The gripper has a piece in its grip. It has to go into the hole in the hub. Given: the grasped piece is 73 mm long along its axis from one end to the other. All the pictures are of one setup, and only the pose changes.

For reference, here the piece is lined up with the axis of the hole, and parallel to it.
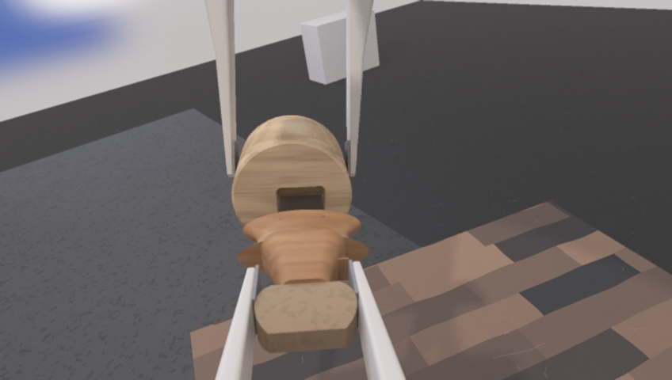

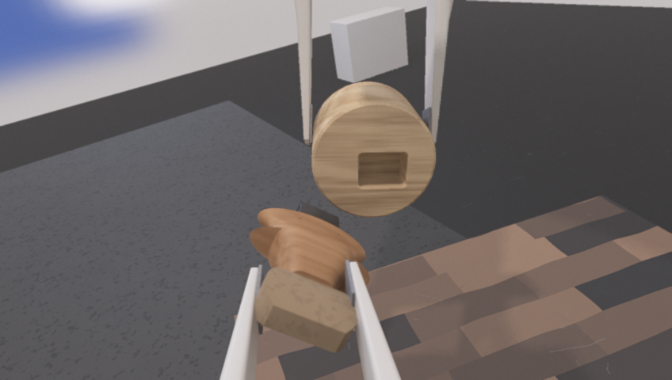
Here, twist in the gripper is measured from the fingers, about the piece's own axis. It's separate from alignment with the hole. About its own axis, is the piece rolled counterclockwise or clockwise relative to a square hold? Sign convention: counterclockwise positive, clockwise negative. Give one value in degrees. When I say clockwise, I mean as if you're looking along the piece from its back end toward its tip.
-26
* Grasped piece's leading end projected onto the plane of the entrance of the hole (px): [314, 218]
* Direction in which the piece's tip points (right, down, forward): [-0.01, -0.33, 0.94]
